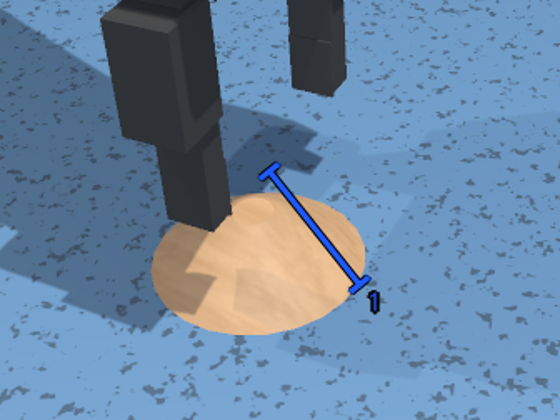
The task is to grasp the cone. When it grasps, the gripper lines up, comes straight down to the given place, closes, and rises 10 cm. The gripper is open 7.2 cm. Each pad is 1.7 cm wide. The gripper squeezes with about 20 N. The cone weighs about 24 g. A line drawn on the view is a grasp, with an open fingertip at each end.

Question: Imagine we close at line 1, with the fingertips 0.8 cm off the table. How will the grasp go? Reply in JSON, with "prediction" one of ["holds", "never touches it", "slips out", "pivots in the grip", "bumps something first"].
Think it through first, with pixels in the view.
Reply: Open fingertips: [269, 171] and [359, 284]
Way in: clear.
The fingers overlap it by 1.0 cm from their tips.
They meet a corner or a slope.
That's too steep for friction to hold.
Answer: {"prediction": "slips out"}
